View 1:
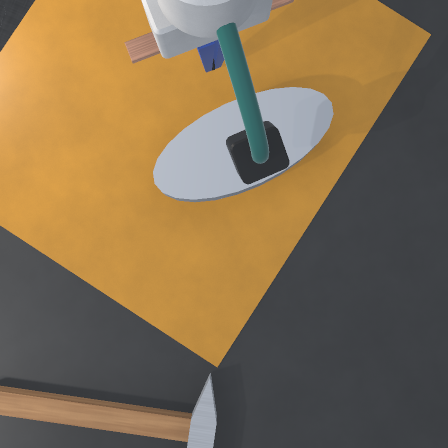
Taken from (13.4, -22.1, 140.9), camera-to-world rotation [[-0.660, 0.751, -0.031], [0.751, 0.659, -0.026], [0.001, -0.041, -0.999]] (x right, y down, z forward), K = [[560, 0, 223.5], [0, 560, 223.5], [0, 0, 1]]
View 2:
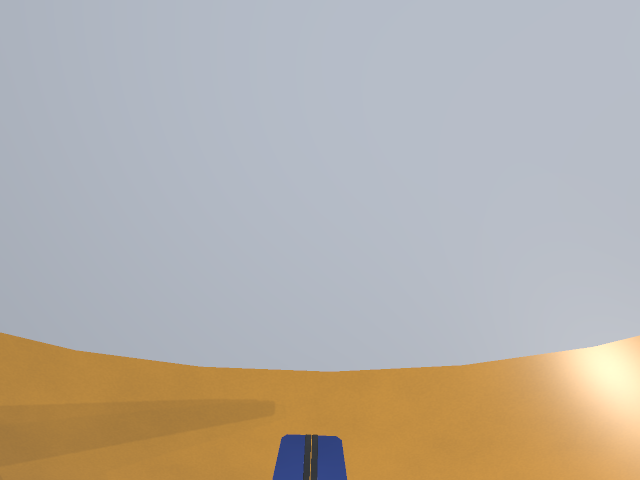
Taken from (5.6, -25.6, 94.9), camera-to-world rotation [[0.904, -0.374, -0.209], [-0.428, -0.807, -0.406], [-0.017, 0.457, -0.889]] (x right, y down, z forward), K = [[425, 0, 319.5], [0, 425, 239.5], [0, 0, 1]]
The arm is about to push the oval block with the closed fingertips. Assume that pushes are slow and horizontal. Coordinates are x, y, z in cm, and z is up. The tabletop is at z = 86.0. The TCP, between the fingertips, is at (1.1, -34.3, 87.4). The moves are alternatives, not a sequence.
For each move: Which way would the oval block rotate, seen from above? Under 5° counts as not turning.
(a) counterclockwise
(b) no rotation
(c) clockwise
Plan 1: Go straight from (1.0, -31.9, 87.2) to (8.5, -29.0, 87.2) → a
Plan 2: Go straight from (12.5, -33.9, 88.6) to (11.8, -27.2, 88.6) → a
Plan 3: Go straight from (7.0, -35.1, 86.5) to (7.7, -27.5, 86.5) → a
